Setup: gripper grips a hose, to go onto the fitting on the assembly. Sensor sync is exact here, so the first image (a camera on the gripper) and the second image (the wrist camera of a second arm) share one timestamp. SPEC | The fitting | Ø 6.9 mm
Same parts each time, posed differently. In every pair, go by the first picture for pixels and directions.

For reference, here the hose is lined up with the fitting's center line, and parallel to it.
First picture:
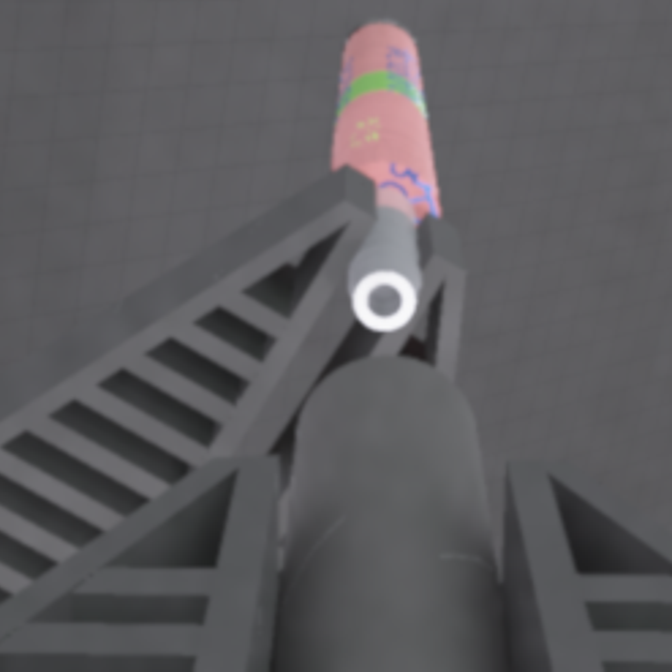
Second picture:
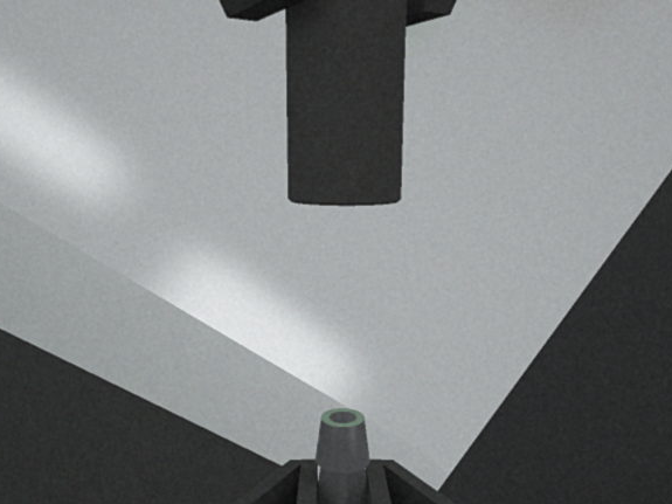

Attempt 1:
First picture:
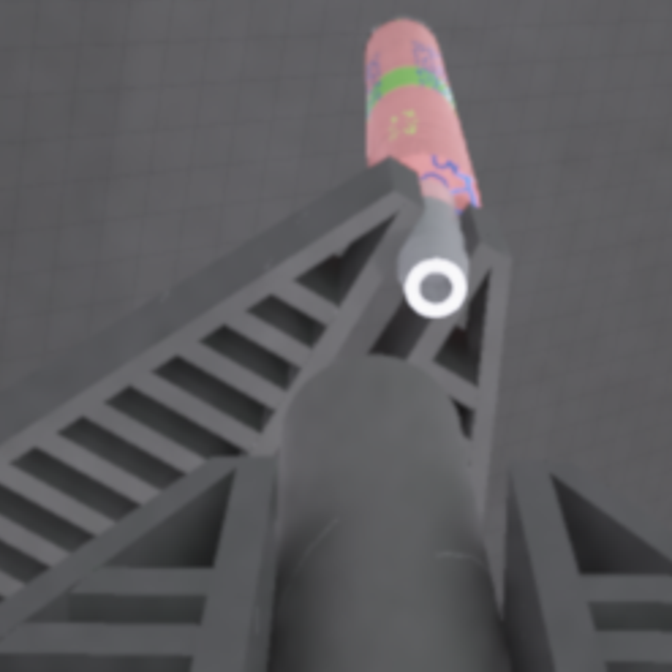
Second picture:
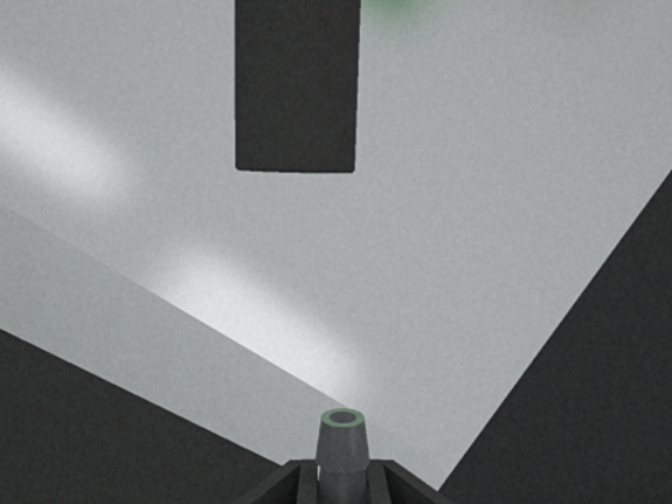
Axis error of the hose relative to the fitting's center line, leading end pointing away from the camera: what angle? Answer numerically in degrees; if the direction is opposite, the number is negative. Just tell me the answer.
0

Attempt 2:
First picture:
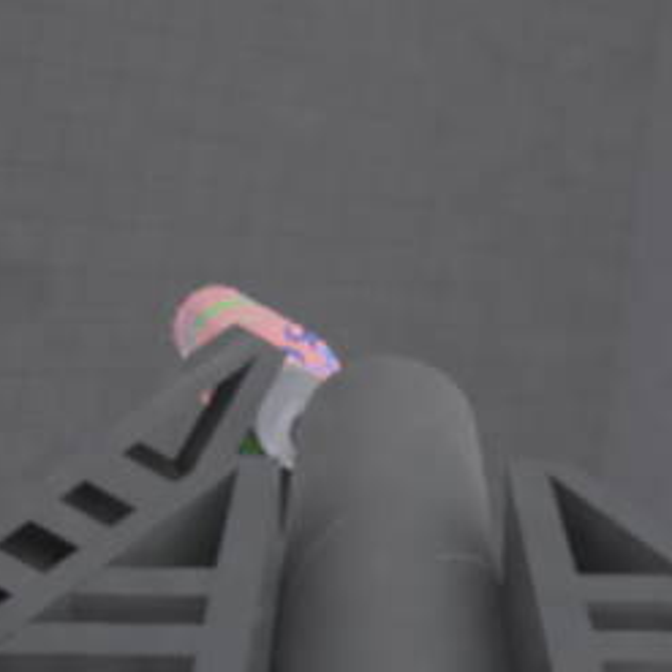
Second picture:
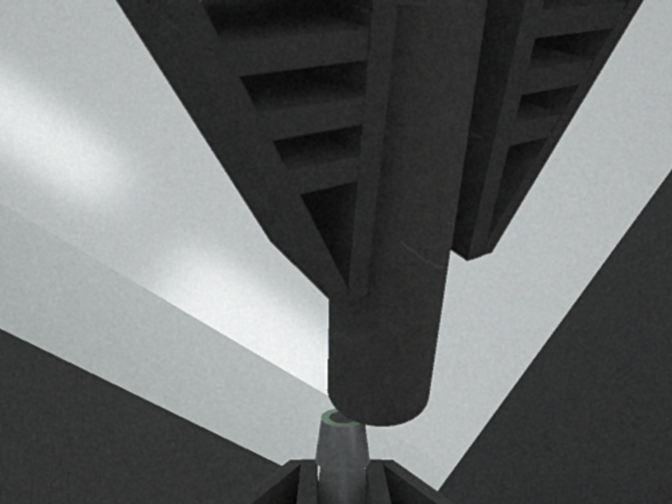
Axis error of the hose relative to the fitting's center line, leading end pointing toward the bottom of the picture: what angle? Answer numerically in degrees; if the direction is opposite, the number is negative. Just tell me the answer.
-18

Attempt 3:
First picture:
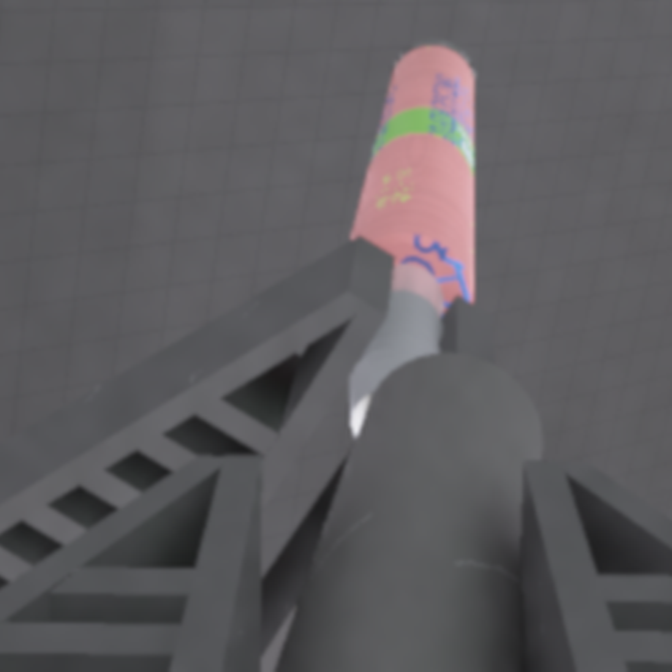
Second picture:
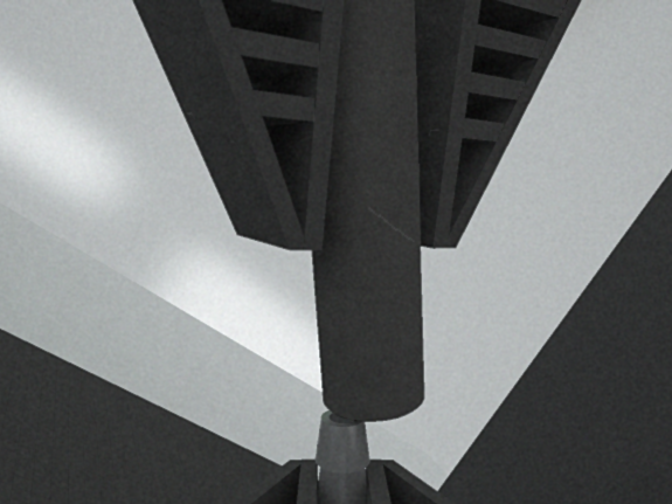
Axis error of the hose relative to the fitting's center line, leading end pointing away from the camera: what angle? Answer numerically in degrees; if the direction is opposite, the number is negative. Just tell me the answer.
-1
